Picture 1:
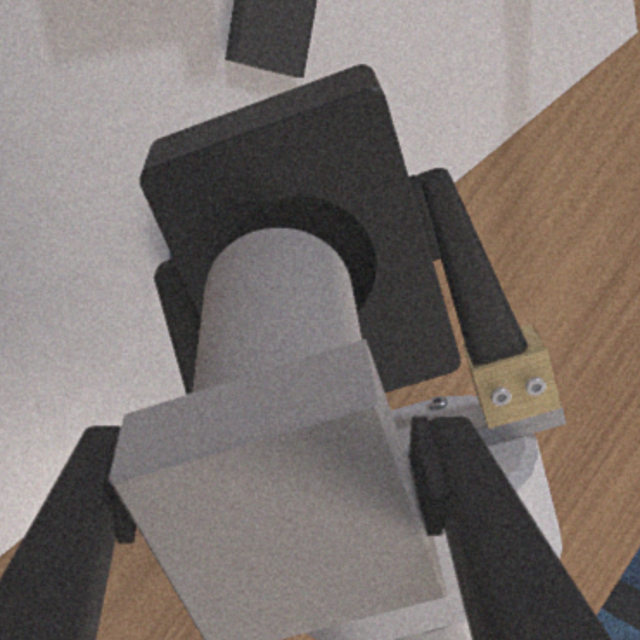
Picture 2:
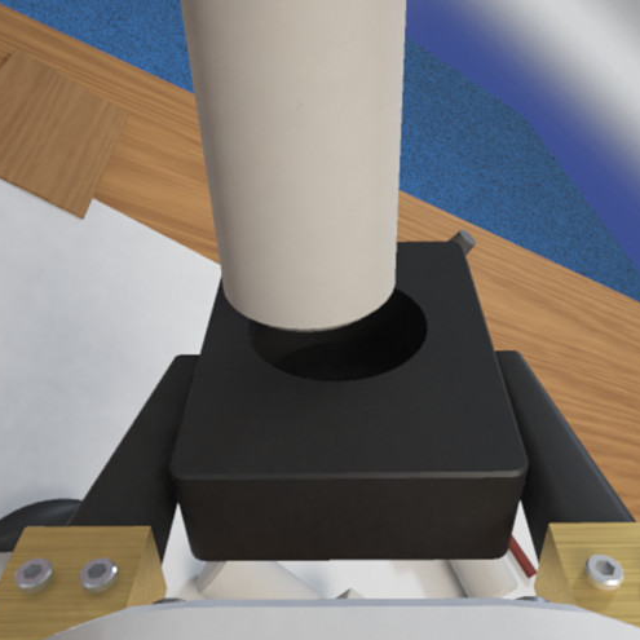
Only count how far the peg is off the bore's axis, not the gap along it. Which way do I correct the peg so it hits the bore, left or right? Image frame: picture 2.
right
